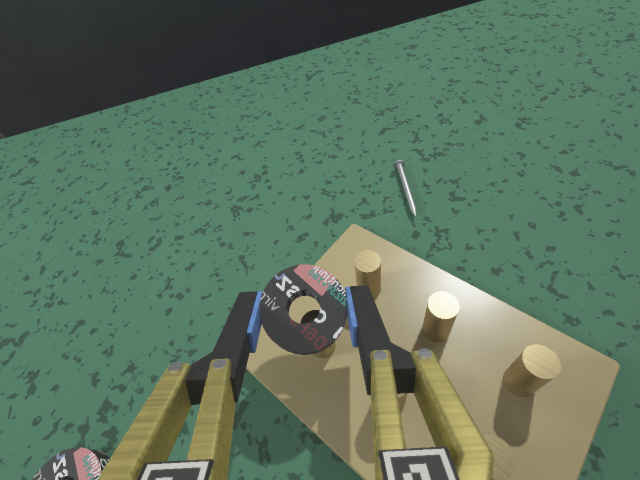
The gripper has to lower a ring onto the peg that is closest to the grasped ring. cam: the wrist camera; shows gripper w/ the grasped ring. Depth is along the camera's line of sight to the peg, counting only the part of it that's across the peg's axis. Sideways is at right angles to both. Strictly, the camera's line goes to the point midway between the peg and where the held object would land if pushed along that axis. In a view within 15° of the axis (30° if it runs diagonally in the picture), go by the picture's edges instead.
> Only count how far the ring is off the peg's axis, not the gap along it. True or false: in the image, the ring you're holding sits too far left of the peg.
True
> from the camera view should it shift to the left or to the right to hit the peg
to the right
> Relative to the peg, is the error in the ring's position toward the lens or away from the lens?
Away from the lens
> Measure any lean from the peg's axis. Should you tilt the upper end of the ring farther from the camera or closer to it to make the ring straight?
farther
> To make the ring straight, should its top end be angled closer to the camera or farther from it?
It should be angled farther from the camera.
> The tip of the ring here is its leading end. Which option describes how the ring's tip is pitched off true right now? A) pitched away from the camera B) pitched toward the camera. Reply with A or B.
A
